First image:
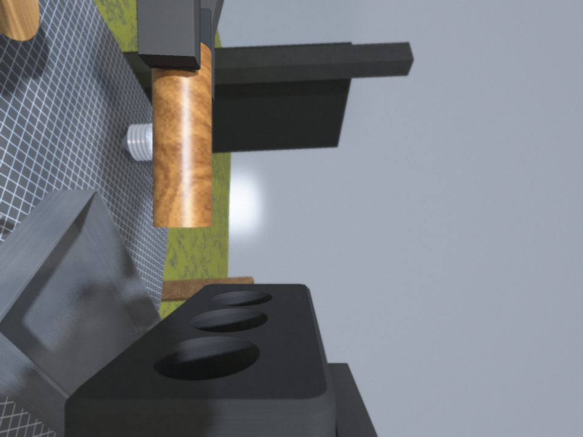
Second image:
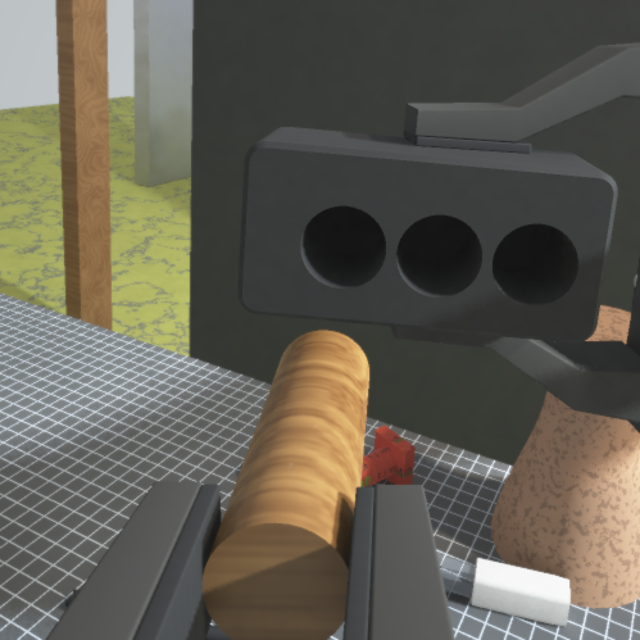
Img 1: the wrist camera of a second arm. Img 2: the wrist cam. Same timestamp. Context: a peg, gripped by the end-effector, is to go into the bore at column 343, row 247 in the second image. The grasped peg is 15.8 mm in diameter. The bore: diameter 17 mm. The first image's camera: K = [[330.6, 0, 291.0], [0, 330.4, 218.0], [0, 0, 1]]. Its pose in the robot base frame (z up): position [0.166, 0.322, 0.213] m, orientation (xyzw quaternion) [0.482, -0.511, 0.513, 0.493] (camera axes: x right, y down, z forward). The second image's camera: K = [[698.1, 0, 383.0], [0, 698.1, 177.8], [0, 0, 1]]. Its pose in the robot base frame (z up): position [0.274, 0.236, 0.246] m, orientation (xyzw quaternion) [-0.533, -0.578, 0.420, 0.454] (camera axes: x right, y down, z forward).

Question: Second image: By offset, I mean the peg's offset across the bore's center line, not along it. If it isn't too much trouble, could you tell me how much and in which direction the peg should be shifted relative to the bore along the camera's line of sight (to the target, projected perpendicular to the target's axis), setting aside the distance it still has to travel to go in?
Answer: 16.7 mm toward the camera
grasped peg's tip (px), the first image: [183, 226]
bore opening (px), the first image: [242, 297]
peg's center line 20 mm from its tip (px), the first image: [182, 155]
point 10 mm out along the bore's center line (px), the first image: [242, 262]
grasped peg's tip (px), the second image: [324, 372]
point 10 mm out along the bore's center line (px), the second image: [339, 263]
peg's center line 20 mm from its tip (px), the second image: [310, 436]
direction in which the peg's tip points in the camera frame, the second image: [0.02, -0.19, 0.98]
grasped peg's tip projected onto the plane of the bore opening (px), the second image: [334, 327]
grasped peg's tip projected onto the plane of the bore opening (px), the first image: [183, 297]
